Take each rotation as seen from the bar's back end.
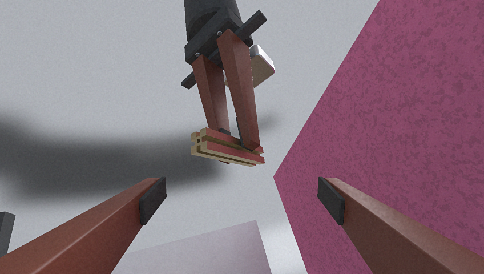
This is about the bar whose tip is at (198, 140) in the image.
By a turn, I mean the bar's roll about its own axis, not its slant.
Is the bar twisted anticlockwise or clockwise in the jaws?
Anticlockwise
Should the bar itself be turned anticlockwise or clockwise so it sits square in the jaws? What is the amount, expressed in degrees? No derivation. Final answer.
12 degrees clockwise
